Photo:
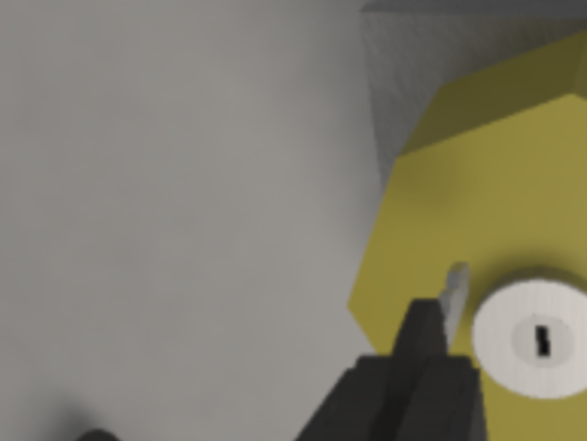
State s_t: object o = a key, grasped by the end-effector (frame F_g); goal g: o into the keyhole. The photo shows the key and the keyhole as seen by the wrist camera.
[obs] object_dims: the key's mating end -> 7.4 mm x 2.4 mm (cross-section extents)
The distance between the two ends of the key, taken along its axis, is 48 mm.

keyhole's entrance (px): (542, 341)
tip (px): (462, 266)
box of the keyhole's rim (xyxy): [535, 325, 550, 357]
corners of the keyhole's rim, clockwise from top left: (535, 325), (549, 326), (550, 357), (536, 357)
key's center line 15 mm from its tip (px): (448, 309)
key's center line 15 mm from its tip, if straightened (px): (446, 308)
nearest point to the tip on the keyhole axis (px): (537, 366)
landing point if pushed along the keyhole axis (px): (471, 244)
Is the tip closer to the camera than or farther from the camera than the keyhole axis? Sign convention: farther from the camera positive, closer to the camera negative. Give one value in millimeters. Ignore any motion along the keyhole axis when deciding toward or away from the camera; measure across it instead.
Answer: -17.9
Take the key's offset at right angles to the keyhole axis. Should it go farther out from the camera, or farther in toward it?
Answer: Farther out from the camera, 17.9 mm.
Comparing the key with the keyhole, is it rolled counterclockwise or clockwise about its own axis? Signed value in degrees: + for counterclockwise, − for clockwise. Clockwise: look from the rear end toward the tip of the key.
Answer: +2
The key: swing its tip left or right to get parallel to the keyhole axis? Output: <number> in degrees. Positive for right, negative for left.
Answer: +1
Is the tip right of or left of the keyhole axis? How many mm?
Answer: 19.2 mm left
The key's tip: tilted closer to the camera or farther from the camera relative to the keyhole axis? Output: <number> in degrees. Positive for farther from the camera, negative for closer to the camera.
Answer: 0
